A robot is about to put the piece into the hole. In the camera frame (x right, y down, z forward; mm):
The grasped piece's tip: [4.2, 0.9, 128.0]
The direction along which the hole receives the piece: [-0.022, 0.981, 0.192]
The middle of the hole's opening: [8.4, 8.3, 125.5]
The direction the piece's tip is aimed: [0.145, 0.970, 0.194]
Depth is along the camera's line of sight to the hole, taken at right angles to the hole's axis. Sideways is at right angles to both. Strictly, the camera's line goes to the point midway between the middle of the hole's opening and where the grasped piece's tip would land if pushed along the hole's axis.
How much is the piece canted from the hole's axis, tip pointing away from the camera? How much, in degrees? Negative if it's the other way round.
+1
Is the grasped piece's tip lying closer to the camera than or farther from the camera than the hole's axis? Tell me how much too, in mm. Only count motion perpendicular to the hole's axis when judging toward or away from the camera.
3.7 mm farther
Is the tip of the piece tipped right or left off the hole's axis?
Right
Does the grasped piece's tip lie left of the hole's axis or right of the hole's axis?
Left
